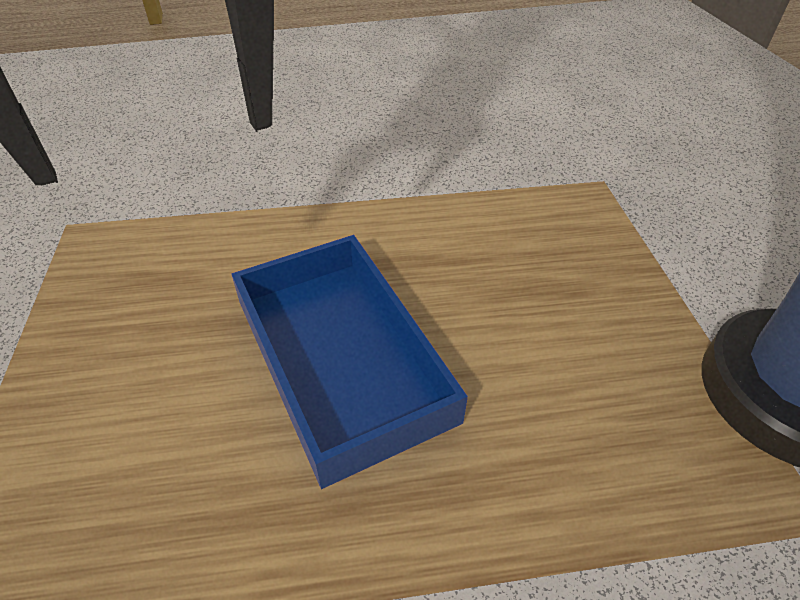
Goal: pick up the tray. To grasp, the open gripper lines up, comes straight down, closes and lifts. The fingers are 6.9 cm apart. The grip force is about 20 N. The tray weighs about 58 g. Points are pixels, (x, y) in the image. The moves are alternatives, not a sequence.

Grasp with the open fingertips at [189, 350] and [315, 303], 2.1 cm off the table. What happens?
It's held firmly, and lifts cleanly.

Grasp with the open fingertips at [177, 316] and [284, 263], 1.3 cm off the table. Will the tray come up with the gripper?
No.

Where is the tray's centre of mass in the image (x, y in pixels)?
[340, 348]
